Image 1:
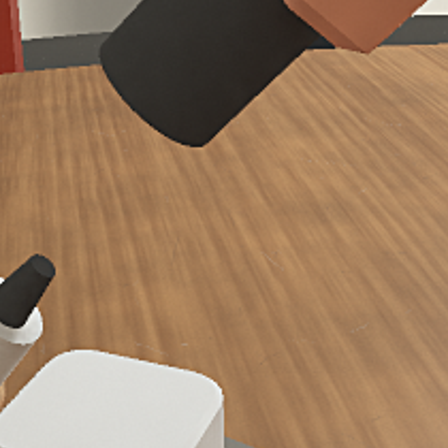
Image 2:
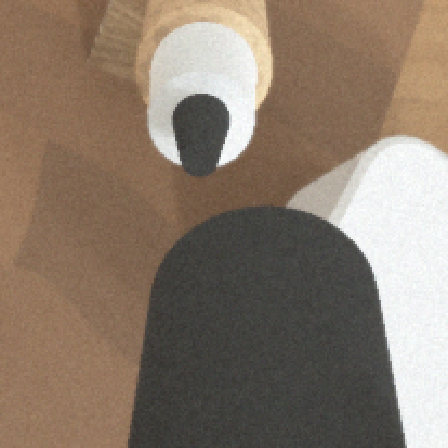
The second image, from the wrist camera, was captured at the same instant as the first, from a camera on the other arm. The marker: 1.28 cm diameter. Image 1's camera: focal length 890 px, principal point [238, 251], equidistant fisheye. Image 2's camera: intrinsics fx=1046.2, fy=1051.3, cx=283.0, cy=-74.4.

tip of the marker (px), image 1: [43, 265]
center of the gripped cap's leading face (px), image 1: [154, 94]
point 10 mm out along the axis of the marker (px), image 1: [87, 214]
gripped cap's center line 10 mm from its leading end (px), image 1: [210, 37]
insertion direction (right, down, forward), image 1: [-0.65, 0.64, 0.41]
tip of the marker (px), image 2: [199, 160]
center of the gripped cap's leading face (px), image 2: [264, 304]
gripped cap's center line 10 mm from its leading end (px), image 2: [266, 399]
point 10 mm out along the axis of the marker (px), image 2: [197, 211]
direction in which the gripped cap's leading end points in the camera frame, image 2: [-0.03, -0.29, 0.96]
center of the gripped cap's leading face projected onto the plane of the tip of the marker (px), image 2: [255, 149]
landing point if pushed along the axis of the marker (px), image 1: [35, 234]
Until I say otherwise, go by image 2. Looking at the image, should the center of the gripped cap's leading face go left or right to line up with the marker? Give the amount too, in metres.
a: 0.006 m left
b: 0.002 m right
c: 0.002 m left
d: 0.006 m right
a
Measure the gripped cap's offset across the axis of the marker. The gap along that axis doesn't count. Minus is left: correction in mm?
-6 mm
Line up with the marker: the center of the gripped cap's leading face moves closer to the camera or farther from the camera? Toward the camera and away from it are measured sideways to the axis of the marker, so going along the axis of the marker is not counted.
farther
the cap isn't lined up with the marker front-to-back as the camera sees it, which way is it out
forward, toward the camera
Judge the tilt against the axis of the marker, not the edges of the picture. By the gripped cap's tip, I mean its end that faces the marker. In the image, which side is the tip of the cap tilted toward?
Right
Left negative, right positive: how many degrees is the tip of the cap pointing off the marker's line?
2°
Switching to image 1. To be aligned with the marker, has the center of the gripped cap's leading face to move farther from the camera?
no
